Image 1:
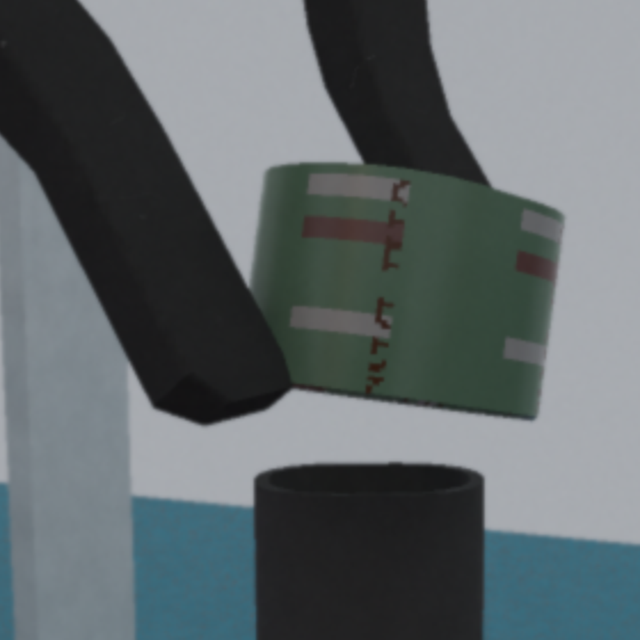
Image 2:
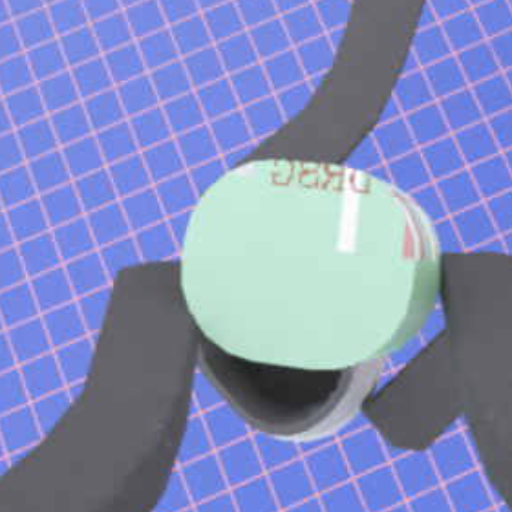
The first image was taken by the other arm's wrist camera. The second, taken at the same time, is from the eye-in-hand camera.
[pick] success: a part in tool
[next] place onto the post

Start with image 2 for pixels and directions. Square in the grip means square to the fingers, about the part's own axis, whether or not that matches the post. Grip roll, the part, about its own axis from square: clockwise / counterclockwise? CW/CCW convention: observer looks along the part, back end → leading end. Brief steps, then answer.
Across its leading end, its midline runs from [326, 355] to [345, 177]
Square in the fingers, that would run from [338, 355] to [333, 177]
So it's rolled about 8° clockwise
=> clockwise
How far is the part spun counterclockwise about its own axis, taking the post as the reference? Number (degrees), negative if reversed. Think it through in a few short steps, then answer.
Across its leading end, its midline runs from [326, 355] to [345, 177]
Matched to the post, that would run from [274, 326] to [398, 203]
So it's rolled about 40° counterclockwise
=> 40
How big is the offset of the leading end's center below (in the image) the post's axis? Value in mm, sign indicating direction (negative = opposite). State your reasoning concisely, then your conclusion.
Leading end at [336, 264], post at [270, 348]
Gap along the axis ≈ 6.9 mm
Pushed straight on, it lands at [341, 265]
Its miss has a component of 84.2 px toward the top of the picture
Scale that way ≈ 10.35 px/mm
Offset = 84.2 / 10.35 = 8.1 mm
=> -8.1
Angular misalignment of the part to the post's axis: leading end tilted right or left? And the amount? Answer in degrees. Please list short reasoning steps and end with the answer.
Leading end at [336, 264]
10 mm back along its center line: [306, 262]
If it were straight, that would be at [327, 264]
The difference has a component of 21.9 px left
At about 11.78 px/mm, that's 21.9 / 11.78 = 1.9 mm
Its back end leans asin(1.9 / 10) = 11° that way, so its leading end points right
=> right, 11 degrees
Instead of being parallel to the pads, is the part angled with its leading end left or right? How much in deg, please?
right, 16 degrees
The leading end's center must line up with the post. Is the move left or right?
left
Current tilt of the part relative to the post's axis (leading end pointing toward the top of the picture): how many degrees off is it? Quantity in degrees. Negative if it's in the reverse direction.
-1
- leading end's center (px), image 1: [388, 402]
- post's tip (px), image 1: [369, 477]
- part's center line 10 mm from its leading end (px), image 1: [409, 247]
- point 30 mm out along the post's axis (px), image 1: [367, 54]
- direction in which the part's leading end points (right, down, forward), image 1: [-0.13, 0.99, 0.02]
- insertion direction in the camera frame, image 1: [0.00, 0.99, 0.14]
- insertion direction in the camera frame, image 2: [0.08, 0.20, 0.98]
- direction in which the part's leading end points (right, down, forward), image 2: [0.26, 0.21, 0.94]
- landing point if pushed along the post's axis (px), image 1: [389, 506]
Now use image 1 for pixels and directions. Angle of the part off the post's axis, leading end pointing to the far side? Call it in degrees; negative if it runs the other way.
-7
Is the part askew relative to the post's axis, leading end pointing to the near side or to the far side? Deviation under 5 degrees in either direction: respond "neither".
near side
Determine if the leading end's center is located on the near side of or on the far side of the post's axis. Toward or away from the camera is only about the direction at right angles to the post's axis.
near side
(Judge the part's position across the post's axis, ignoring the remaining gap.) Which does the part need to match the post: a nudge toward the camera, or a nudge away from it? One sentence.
It needs a nudge away from the camera.
